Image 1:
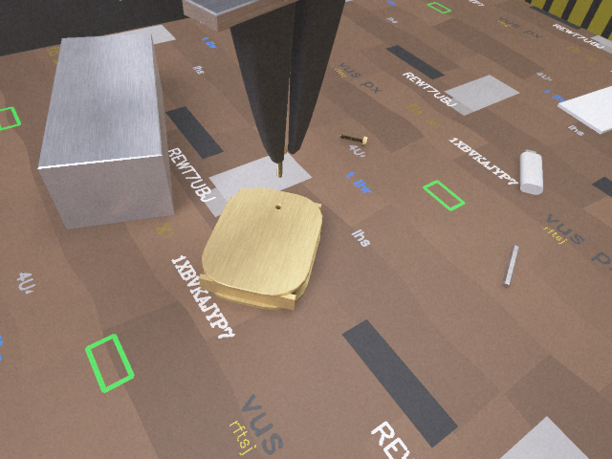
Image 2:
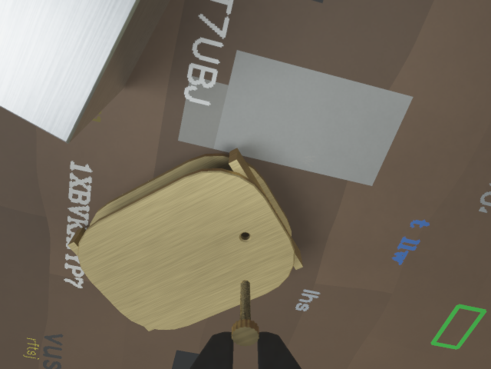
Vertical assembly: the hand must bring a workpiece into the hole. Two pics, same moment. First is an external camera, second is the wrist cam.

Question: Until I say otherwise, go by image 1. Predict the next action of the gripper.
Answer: It's lined up and straight, so push it straight in.
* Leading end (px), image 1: [279, 176]
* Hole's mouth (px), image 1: [278, 206]
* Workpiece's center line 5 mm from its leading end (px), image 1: [279, 169]
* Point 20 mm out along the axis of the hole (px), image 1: [279, 181]
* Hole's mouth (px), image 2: [245, 237]
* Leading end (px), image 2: [245, 283]
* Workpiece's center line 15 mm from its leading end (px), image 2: [245, 322]
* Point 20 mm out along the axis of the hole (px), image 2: [245, 275]
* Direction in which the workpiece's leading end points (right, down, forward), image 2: [0.00, -0.47, 0.88]
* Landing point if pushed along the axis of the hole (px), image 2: [245, 237]
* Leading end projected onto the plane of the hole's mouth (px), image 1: [278, 206]
